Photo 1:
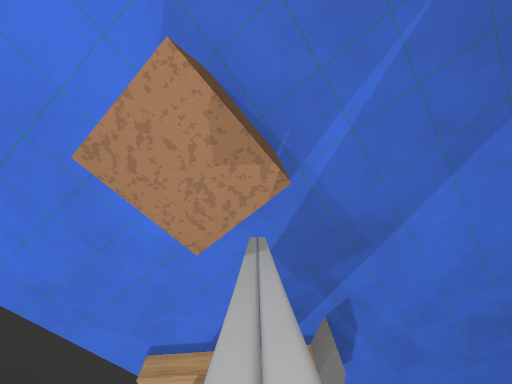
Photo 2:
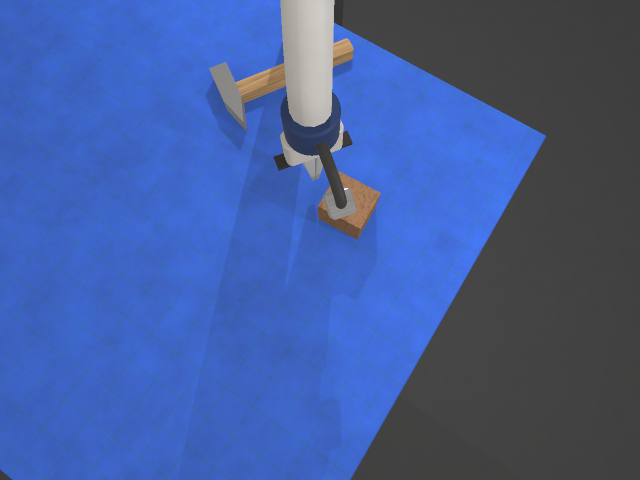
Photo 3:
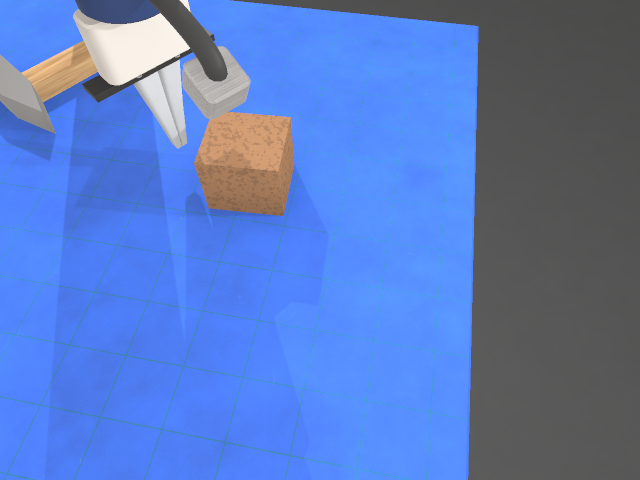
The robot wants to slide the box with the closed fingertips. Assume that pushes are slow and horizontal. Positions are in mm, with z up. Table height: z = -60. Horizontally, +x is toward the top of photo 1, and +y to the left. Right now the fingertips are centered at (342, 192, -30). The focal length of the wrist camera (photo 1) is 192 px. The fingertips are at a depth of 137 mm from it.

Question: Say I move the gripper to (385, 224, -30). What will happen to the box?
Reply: It slides, and turns clockwise by about 20° (seen from above).

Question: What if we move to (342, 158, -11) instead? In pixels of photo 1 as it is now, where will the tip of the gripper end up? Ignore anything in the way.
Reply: (312, 260)

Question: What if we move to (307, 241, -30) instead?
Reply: (193, 279)
